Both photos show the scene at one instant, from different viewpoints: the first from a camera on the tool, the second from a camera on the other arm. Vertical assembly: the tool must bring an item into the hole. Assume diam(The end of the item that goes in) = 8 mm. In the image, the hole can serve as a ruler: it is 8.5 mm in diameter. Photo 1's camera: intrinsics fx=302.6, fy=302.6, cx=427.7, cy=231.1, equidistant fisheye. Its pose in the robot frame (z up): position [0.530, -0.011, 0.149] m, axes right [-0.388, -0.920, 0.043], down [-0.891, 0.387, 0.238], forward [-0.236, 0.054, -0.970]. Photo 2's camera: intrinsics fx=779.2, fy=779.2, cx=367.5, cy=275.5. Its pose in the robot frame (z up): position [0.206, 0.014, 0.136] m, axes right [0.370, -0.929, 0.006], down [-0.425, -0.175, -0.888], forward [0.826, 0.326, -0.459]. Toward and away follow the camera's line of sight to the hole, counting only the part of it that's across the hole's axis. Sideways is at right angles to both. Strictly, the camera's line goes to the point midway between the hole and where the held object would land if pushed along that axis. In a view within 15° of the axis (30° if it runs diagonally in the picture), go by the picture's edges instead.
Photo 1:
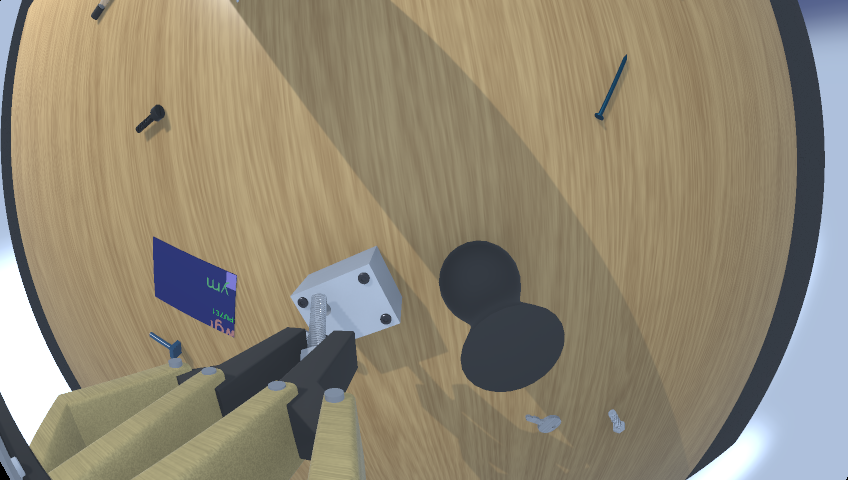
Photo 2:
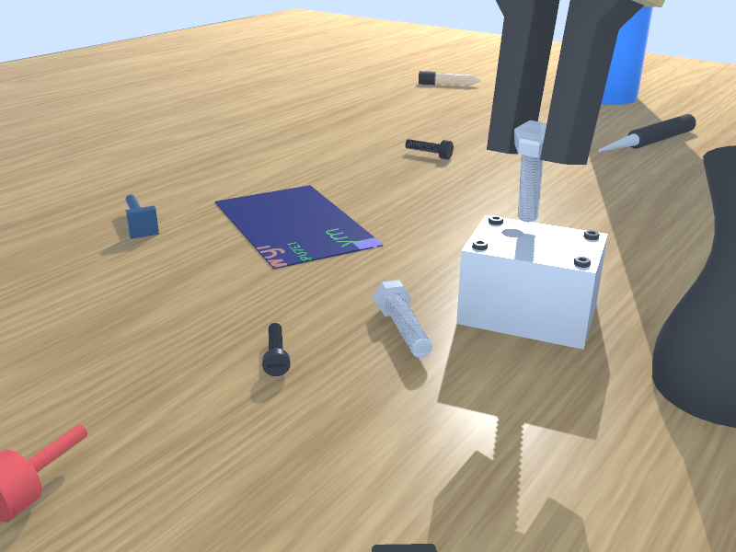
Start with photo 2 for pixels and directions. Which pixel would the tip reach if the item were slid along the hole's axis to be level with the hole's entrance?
(526,226)
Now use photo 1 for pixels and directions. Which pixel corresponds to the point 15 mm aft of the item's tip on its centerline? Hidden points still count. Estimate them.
(317,320)
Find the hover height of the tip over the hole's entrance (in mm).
5
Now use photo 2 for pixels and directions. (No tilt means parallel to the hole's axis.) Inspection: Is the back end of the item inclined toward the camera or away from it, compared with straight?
The back end is inclined 22° toward the camera.
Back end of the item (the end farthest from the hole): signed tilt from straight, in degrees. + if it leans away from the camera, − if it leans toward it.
-22°
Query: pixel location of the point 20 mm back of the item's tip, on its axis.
(530,176)
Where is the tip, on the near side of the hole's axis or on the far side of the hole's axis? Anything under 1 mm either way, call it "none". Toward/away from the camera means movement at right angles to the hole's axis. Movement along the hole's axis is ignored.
far side
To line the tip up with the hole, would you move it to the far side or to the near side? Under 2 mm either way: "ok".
near side
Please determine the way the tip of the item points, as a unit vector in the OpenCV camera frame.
[0.10, 0.66, 0.74]
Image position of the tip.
(527,215)
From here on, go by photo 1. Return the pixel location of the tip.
(319,297)
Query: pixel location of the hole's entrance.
(323,309)
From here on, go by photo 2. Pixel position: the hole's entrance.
(512,232)
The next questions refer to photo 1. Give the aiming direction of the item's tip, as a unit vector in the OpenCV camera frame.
[-0.22, -0.54, 0.82]
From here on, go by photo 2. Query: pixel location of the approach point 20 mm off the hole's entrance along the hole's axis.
(517,183)
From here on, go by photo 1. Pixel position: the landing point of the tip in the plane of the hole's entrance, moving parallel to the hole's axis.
(321,293)
